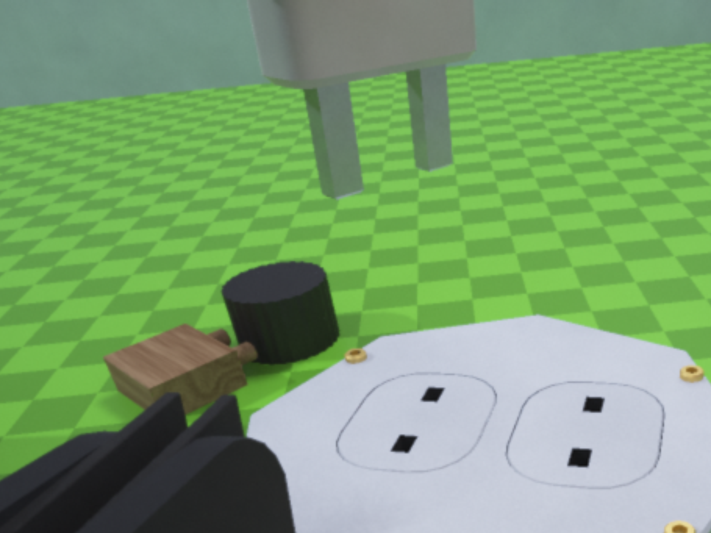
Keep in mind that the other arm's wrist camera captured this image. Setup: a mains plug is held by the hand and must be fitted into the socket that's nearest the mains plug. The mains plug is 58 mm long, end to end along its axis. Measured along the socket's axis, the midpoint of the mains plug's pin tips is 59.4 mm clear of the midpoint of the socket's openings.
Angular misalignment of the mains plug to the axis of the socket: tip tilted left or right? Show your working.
Tip at (390, 180)
20 mm back along its center line: (376, 59)
If it were straight, that would be at (371, 60)
The difference has a component of 5.0 px right
At about 5.88 px/mm, that's 5.0 / 5.88 = 0.9 mm
Its top leans asin(0.9 / 20) = 3° that way, so its tip points left
Final answer: left

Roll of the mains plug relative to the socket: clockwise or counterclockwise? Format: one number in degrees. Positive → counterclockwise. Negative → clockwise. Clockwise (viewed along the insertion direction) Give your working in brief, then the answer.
Across its tip, its midline runs from (328, 198) to (446, 164)
Matched to the socket, that would run from (362, 203) to (415, 160)
So it's rolled about 30° clockwise
Final answer: -30

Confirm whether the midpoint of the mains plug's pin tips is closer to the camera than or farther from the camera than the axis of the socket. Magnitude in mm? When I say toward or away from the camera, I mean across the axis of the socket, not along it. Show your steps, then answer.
Tip at (390, 180), socket at (419, 417)
Gap along the axis ≈ 59.4 mm
Pushed straight in, it lands at (433, 439)
Its miss has a component of 23.7 px closer to the camera
Scale that way ≈ 2.28 px/mm
Offset = 23.7 / 2.28 = 10.4 mm
Final answer: 10.4 mm closer

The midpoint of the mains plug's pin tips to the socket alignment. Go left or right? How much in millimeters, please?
2.5 mm left

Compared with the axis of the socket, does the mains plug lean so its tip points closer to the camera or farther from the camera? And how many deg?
0 deg
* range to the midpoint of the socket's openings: 18.5 cm
